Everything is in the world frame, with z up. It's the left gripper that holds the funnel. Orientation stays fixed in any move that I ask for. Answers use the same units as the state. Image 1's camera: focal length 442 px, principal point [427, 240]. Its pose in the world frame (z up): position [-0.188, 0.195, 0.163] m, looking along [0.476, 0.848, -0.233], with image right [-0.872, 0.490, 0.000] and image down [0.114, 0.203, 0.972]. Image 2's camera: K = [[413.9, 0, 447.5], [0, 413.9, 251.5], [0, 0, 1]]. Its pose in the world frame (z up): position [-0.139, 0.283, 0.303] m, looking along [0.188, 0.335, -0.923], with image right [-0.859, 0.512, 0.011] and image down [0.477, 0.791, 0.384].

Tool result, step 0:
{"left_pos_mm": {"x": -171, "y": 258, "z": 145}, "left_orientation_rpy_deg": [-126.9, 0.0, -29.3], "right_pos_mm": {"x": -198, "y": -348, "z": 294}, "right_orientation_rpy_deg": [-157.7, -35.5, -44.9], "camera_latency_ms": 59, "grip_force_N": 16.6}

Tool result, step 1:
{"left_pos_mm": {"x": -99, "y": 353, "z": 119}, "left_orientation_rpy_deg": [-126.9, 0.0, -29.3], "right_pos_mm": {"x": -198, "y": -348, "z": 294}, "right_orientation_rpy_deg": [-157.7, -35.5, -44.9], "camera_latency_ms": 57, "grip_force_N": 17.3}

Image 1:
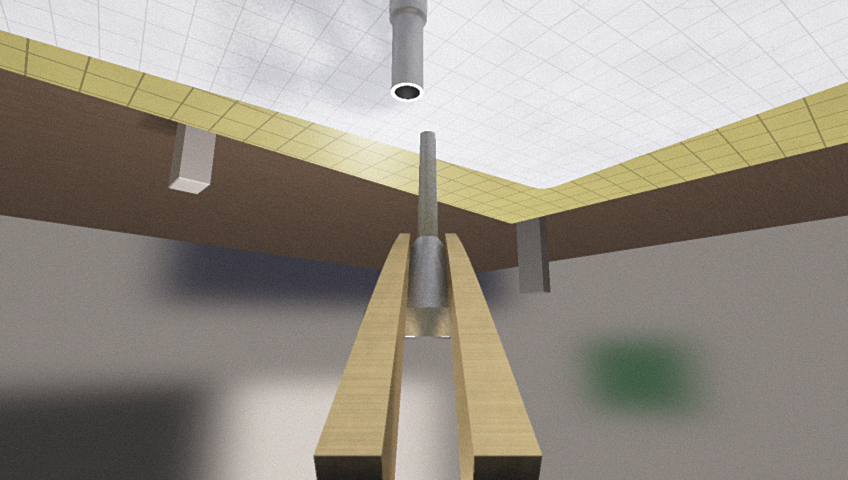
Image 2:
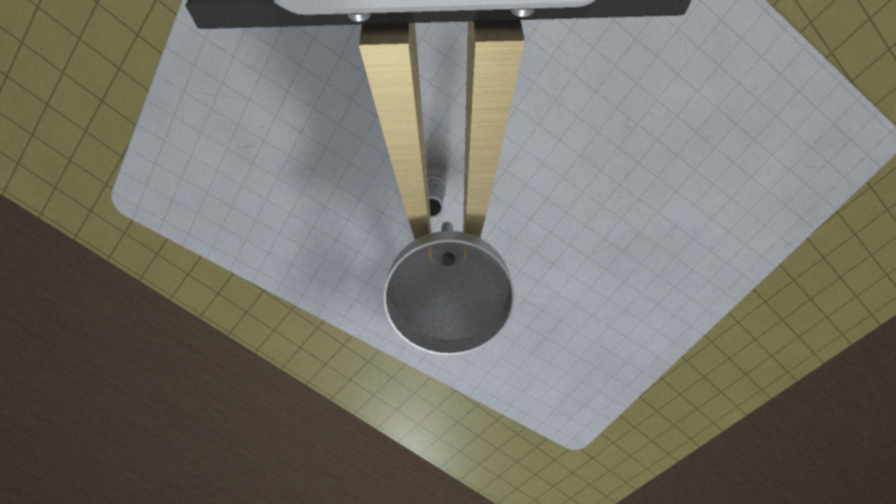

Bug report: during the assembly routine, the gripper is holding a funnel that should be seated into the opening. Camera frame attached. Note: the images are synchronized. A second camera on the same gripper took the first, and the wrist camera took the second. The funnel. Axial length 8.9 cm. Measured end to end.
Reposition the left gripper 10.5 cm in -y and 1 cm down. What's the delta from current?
{"x": 0, "y": -105, "z": -10}

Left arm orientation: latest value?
[-126.9, 0.0, -29.3]

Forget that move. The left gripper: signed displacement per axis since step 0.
{"x": 72, "y": 95, "z": -26}

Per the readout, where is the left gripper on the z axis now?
119
